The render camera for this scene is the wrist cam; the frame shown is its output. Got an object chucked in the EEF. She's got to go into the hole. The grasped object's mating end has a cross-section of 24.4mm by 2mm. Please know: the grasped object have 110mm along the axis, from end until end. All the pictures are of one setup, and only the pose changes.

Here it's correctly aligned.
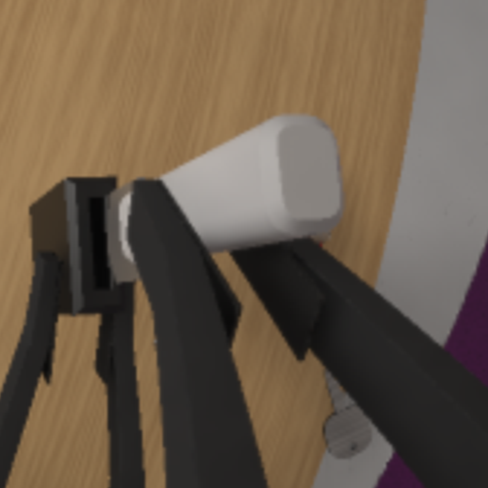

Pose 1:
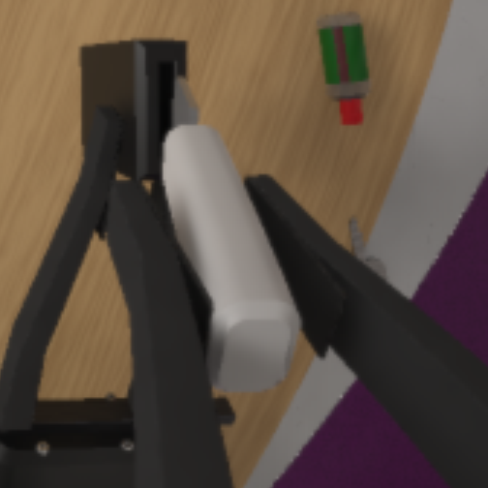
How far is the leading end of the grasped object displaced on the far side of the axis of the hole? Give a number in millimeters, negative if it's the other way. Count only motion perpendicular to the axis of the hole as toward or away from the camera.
0.0
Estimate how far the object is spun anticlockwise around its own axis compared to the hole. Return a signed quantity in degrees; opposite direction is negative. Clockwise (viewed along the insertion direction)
1
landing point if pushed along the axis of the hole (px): (167, 109)

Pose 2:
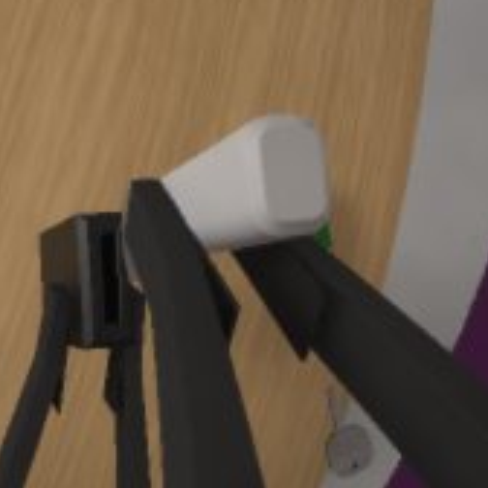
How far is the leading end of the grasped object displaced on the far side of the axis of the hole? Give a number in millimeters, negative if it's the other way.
2.4
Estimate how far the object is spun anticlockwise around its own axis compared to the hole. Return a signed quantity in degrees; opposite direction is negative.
0
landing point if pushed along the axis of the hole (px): (111, 243)

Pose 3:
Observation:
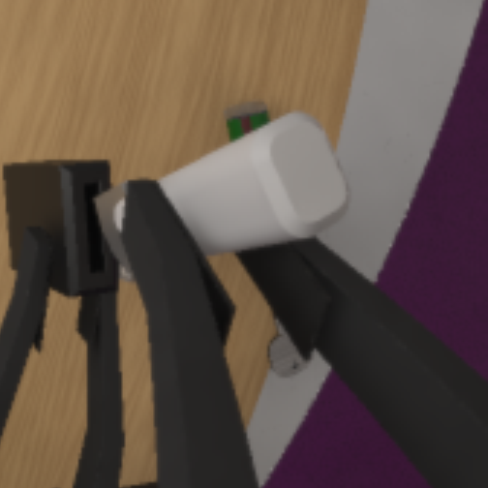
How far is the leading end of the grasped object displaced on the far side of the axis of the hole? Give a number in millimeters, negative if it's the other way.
-2.3
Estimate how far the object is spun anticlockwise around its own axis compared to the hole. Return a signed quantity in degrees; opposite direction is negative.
18
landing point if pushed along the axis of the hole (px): (86, 234)
